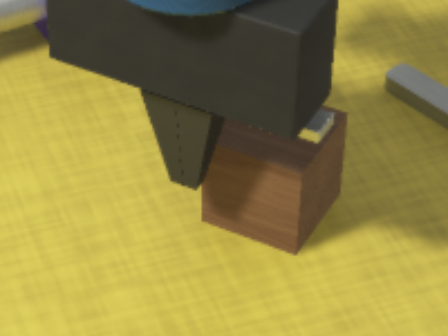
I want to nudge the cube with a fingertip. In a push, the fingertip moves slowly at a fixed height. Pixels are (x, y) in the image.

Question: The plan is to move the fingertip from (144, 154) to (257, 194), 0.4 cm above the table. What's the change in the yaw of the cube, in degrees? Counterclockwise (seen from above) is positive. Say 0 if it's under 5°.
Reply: 0
